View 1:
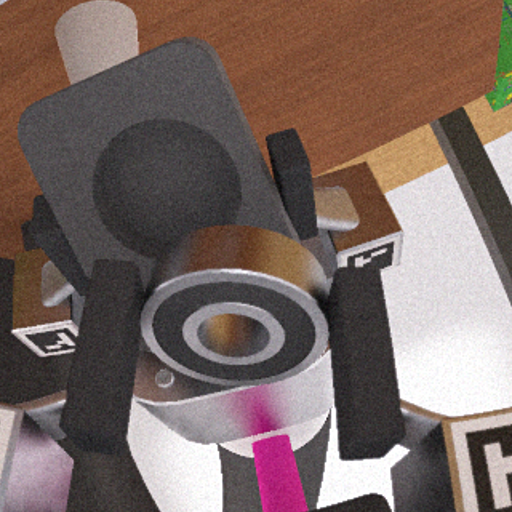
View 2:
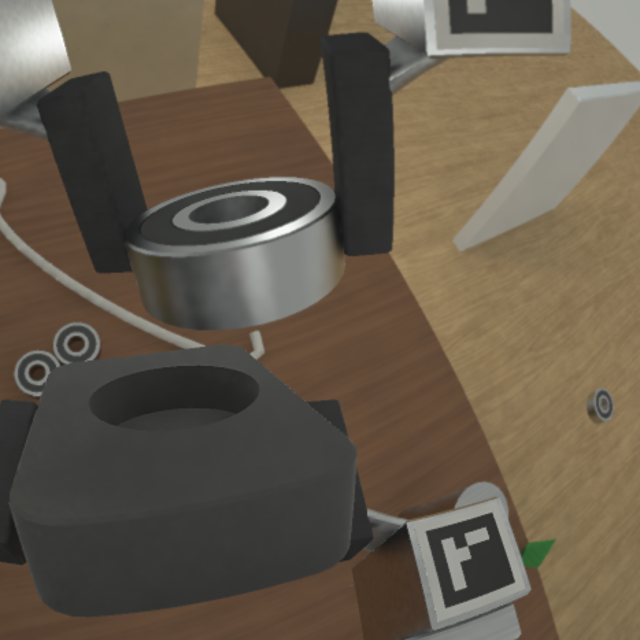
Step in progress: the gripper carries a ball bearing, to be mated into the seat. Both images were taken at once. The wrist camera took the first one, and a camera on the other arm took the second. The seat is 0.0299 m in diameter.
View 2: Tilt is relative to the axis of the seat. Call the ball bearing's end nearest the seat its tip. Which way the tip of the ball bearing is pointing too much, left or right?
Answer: It points too much to the right.
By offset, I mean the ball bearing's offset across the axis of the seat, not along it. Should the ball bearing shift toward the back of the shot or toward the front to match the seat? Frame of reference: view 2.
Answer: Toward the back
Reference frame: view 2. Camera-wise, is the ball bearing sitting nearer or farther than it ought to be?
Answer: nearer
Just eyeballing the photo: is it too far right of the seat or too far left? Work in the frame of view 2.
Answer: It's too far right.
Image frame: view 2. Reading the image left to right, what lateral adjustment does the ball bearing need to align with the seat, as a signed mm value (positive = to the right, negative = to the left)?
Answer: -12.1 mm
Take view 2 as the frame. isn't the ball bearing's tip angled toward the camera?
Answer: no
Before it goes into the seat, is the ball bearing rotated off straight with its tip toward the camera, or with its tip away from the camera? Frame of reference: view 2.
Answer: It's rotated with its tip away from the camera.
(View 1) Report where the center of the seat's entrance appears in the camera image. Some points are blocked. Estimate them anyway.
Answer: (165, 193)
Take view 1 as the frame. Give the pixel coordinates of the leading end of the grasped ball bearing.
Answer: (238, 291)
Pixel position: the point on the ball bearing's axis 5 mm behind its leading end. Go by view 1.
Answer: (235, 313)
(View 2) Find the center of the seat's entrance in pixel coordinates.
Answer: (173, 393)
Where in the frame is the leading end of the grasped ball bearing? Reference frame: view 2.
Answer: (241, 273)
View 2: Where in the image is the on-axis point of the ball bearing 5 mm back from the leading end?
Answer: (235, 240)
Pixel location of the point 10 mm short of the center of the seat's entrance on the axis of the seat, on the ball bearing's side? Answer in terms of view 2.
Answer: (168, 339)
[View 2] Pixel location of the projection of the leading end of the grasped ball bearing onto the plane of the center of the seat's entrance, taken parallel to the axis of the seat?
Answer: (250, 416)
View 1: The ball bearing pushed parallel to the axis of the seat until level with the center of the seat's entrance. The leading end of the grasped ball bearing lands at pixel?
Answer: (239, 238)
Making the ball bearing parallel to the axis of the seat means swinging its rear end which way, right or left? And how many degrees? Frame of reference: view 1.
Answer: 0 degrees
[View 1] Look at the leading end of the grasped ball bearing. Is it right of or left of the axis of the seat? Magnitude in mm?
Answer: Right, 16.0 mm
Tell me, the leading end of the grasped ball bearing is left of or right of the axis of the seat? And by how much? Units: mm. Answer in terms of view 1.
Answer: Right, 16.0 mm
